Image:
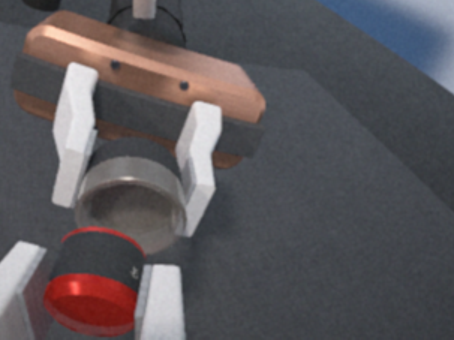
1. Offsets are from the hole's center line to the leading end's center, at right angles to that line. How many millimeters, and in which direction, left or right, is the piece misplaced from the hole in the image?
7 mm, left
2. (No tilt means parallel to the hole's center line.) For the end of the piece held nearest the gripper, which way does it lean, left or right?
left
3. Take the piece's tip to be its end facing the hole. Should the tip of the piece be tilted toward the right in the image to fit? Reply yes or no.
no
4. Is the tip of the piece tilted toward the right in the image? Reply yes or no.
yes
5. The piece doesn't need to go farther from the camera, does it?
No, it doesn't.
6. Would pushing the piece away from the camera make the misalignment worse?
Yes
